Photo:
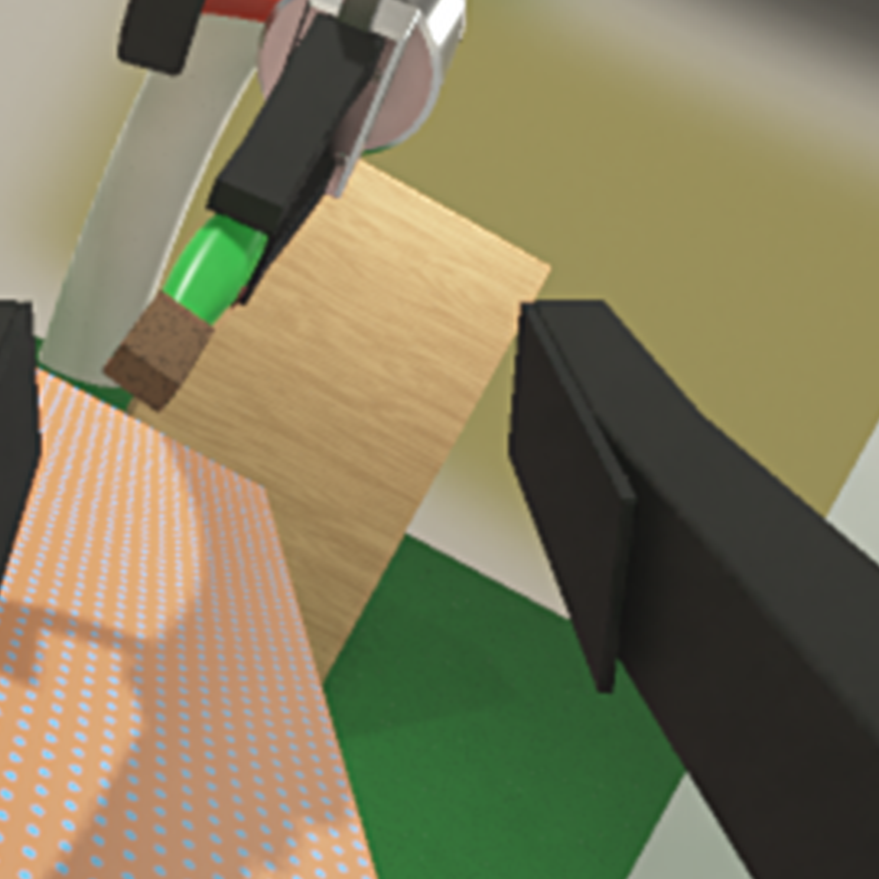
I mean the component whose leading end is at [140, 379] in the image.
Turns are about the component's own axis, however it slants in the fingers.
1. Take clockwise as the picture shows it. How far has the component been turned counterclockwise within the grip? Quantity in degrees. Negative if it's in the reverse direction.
-14.5

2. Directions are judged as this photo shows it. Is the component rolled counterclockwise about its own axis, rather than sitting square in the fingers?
no

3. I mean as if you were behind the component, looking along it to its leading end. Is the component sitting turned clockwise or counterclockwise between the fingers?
counterclockwise
